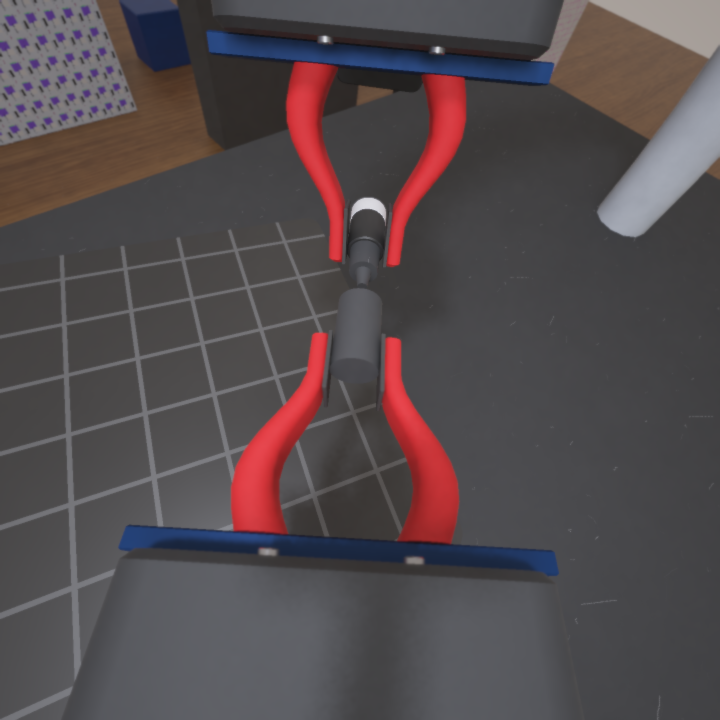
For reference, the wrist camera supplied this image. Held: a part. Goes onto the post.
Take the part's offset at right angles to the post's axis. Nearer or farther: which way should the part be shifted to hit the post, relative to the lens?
Farther
